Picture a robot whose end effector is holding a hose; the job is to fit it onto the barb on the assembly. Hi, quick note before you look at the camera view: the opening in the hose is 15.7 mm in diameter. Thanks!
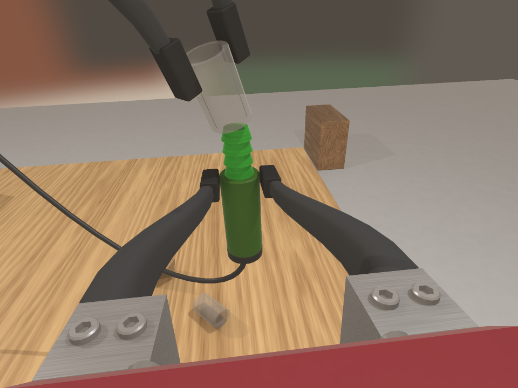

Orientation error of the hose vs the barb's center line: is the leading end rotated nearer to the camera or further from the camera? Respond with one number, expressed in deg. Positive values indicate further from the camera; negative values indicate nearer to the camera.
15

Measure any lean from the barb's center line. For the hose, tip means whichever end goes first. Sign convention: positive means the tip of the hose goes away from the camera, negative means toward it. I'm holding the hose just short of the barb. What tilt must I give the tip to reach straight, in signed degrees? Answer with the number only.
-15

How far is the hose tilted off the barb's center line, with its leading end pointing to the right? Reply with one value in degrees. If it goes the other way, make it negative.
15

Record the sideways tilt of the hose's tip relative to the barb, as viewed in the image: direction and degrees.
Right, 15°

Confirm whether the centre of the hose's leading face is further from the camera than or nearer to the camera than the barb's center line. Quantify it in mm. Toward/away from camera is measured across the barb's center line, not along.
1.6 mm nearer

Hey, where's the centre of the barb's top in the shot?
(235, 126)

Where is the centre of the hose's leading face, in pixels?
(231, 120)

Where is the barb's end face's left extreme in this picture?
(223, 127)

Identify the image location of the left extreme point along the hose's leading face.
(210, 126)

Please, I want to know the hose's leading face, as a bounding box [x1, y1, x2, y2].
[210, 107, 251, 134]

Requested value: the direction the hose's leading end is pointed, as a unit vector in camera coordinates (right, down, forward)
[0.27, 0.65, 0.71]

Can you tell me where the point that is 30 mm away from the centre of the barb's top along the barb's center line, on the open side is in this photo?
(230, 58)

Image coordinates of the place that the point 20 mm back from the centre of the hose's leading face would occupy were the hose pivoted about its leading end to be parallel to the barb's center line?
(227, 75)

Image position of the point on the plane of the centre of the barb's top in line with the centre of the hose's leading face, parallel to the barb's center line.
(231, 127)

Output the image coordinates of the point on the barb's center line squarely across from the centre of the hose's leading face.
(235, 118)
